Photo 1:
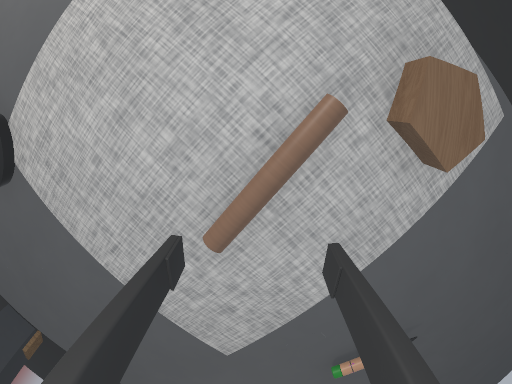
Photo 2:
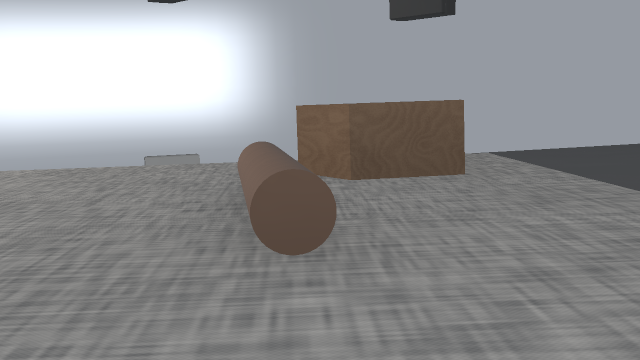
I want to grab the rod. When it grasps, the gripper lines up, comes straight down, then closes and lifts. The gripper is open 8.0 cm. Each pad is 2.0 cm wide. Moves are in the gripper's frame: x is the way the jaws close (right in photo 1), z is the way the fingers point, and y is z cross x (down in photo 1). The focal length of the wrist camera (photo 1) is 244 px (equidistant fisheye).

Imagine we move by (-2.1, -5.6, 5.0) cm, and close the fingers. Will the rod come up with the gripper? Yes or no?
No

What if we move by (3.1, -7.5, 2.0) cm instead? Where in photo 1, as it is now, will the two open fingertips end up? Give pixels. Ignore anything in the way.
(244, 113) and (381, 126)

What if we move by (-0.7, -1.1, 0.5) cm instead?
(173, 229) and (314, 237)
